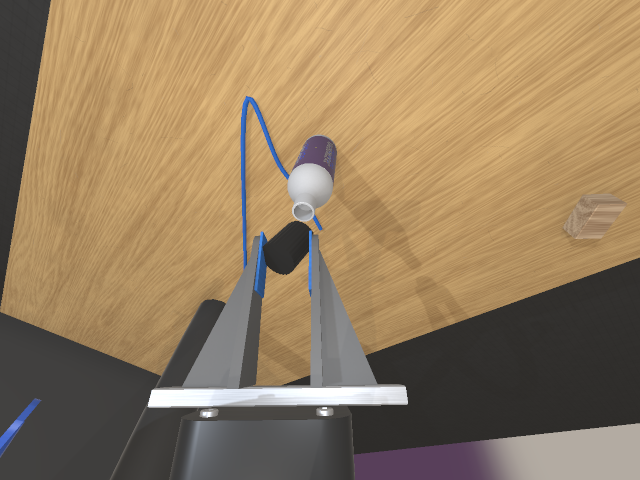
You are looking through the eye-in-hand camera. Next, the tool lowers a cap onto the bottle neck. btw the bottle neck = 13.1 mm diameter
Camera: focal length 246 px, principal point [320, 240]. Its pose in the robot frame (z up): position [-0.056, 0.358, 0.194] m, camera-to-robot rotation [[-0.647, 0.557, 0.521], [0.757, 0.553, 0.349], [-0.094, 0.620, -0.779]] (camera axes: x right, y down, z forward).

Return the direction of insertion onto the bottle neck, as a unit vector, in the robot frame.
[0.00, 0.00, -1.00]
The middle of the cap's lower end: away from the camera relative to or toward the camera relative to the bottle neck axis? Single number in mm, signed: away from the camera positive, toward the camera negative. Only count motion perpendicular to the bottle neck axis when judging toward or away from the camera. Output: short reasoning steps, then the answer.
Leading end at [300, 235], bottle neck at [303, 212]
Gap along the axis ≈ 14.7 mm
Pushed straight on, it lands at [304, 220]
Its miss has a component of 7.7 px away from the camera
Scale that way ≈ 1.43 px/mm
Offset = 7.7 / 1.43 = 5.4 mm
So: 5.4
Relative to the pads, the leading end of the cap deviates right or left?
right
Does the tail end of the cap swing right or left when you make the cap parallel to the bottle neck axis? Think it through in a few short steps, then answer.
Leading end at [300, 235]
20 mm back along its center line: [280, 256]
If it were straight, that would be at [293, 261]
The difference has a component of 14.2 px left
At about 2.12 px/mm, that's 14.2 / 2.12 = 6.7 mm
Its tail end leans asin(6.7 / 20) = 20° that way, so its leading end points right
So: right
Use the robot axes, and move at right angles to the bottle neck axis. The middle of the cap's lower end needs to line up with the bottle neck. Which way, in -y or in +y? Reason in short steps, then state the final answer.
Move right ≈ -1.7 mm, along [-0.43, 0.90, 0.00]
Move away from the camera ≈ -5.4 mm, along [0.90, 0.43, 0.00]
y: -1.7 × 0.9 + -5.4 × 0.43 = -3.9 mm
So: -y
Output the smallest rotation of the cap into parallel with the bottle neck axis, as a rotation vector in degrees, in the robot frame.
[-18, -9, 0]
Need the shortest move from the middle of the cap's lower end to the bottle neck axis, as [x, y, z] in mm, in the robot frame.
[-4.1, -3.8, 0.0]
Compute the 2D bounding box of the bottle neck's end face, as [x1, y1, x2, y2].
[291, 202, 314, 221]
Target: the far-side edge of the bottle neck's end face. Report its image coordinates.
[300, 221]
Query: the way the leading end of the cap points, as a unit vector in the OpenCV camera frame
[0.41, -0.50, 0.76]
